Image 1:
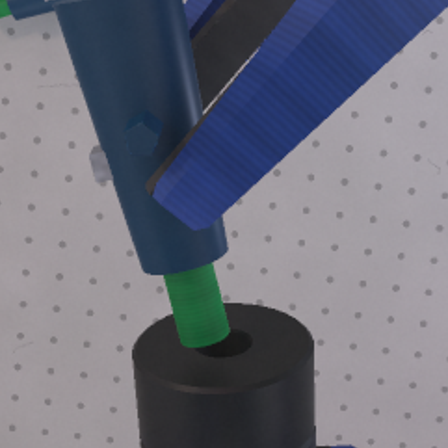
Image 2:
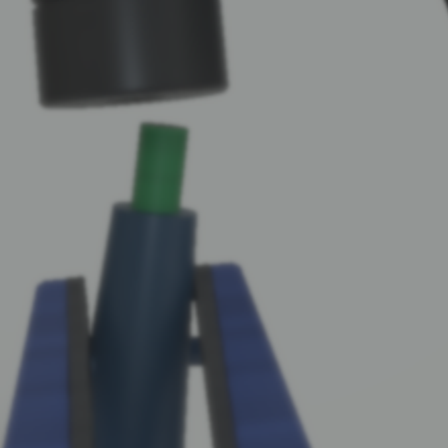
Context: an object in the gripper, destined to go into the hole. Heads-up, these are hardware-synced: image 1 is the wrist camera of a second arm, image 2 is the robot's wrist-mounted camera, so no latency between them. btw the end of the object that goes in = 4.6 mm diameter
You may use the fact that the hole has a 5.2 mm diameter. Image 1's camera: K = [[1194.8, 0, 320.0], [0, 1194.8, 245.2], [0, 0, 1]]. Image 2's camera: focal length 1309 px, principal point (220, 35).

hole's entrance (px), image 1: (223, 342)
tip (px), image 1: (205, 337)
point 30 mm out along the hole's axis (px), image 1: (205, 31)
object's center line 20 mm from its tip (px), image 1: (151, 126)
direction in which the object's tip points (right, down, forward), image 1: [0.21, 0.93, 0.29]
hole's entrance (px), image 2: (135, 99)
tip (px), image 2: (164, 125)
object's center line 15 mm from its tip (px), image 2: (146, 286)
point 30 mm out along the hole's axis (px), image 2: (163, 438)
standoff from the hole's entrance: 2.4 mm
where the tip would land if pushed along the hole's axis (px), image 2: (162, 99)
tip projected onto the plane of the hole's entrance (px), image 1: (207, 360)
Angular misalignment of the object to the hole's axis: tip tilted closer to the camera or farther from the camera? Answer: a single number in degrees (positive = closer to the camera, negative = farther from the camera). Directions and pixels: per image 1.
8
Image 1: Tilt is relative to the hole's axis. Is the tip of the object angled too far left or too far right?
Too far right
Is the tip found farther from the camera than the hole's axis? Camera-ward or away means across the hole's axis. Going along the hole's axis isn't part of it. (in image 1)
no
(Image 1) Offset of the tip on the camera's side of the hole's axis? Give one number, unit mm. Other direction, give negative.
3.3
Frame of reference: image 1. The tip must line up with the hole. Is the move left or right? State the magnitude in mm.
1.6 mm right
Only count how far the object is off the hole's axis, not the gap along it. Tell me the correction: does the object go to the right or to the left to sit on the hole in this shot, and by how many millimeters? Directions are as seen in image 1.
To the right, 1.6 millimeters
